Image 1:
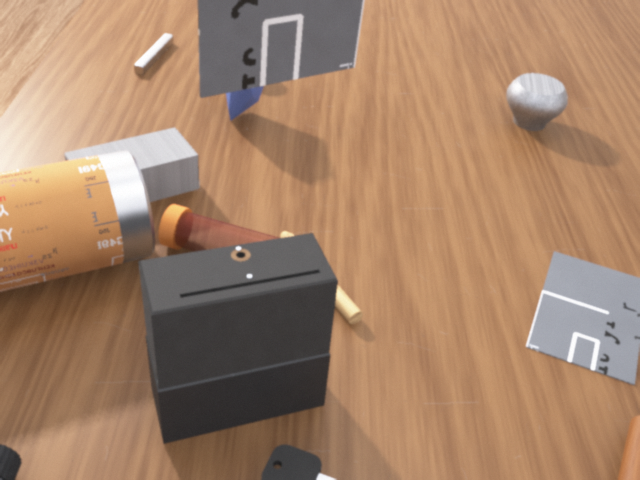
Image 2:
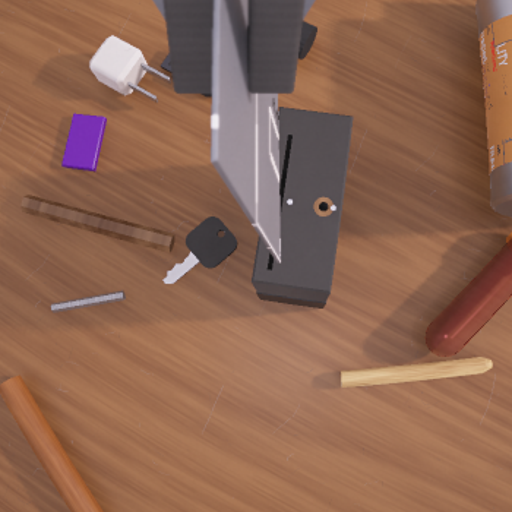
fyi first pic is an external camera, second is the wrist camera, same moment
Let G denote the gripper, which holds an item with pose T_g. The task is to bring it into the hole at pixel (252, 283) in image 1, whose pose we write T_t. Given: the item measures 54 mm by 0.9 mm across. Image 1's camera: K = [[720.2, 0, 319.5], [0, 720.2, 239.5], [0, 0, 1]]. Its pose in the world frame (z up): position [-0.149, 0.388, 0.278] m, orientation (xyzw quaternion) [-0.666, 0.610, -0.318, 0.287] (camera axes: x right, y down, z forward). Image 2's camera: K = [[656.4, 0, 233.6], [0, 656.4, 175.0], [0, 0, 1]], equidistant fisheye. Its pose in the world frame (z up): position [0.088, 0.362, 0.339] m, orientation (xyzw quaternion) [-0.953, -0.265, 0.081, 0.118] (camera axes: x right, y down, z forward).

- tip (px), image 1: (280, 81)
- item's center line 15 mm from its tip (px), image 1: (283, 38)
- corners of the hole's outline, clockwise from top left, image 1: (180, 294), (317, 269), (319, 272), (181, 297)
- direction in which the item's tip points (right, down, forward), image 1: [-0.09, 0.72, 0.69]
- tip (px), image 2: (277, 162)
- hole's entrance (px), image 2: (280, 200)
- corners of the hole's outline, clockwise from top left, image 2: (287, 135), (292, 136), (272, 269), (267, 268)
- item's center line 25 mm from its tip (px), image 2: (266, 129)
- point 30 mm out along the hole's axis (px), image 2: (278, 180)
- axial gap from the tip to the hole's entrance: 82.5 mm
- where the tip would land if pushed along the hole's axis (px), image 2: (283, 223)
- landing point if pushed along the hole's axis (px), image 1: (272, 275)
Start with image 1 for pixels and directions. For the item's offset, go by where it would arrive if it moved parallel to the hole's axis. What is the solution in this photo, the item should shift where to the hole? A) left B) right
A
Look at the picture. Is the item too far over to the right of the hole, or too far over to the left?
right
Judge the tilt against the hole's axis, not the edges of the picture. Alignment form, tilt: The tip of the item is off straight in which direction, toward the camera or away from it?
The tip is off straight by 4° away from the camera.
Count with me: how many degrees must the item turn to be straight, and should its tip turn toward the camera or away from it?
4 degrees, toward the camera.
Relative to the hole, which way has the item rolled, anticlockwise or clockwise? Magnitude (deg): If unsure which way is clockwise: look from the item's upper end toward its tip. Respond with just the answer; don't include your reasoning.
9° anticlockwise
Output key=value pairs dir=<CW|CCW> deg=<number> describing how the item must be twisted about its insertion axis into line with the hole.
dir=CW deg=9
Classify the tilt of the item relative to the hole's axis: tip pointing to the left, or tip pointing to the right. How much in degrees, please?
1° left
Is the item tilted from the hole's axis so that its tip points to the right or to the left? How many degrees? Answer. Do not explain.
1° left
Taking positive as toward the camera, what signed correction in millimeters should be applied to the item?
+5.0 mm
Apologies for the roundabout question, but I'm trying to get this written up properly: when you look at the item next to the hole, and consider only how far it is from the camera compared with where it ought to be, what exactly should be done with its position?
Move it closer to the camera
